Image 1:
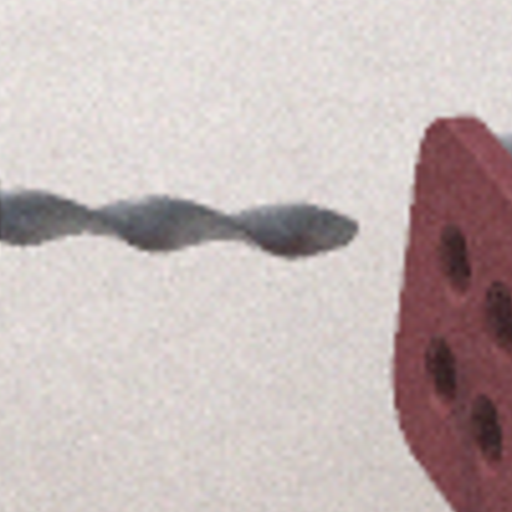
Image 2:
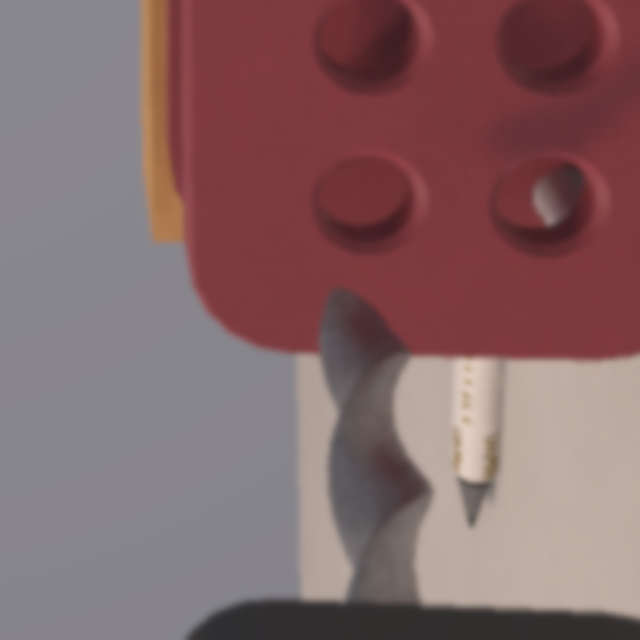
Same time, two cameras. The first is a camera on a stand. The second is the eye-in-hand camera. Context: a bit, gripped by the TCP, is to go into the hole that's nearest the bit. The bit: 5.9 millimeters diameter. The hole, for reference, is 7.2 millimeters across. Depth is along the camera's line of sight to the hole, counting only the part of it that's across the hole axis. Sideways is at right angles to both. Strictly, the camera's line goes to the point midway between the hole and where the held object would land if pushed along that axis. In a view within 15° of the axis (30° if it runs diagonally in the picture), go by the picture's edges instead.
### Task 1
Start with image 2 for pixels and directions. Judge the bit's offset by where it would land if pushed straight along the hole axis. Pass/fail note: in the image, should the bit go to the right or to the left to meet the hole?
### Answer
To the right
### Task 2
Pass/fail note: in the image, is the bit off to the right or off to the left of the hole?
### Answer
Off to the left
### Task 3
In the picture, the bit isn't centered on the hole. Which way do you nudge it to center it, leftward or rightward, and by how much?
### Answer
Rightward, 3.7 mm
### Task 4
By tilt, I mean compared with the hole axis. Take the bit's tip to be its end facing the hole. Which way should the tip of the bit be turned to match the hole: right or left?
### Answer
Left
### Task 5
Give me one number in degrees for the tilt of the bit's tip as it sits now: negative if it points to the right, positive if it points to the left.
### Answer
-7.0°
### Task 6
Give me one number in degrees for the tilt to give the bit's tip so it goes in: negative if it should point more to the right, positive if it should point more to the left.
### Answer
+7.0°
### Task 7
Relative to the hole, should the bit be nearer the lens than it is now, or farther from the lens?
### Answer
Nearer
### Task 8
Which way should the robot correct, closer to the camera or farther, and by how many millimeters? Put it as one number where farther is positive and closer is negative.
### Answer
-2.4 mm
